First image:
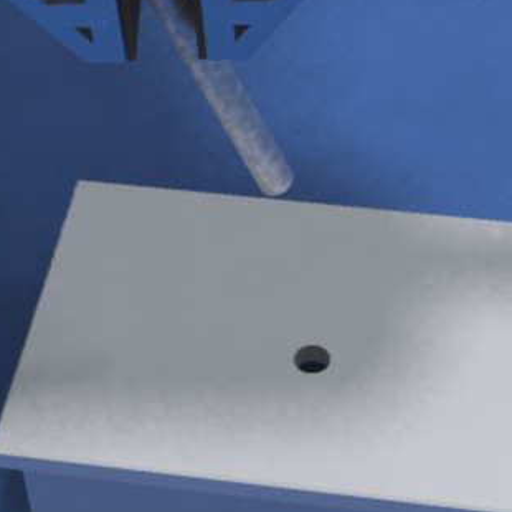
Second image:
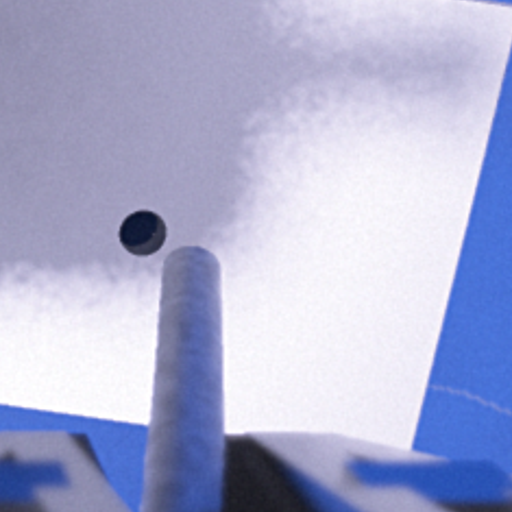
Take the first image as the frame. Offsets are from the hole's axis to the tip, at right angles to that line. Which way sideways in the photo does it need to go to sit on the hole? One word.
right
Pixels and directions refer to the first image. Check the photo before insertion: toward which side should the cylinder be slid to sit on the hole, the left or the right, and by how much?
The right, 4.0 mm
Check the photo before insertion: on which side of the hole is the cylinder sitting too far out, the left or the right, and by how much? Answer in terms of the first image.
The left, 4.0 mm
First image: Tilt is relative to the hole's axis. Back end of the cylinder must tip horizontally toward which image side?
Right
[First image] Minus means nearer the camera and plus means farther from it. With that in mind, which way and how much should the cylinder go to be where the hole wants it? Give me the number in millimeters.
-6.0 mm
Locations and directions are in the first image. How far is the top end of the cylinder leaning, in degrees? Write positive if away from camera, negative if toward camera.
-8°
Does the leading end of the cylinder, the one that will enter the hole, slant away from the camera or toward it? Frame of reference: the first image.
away
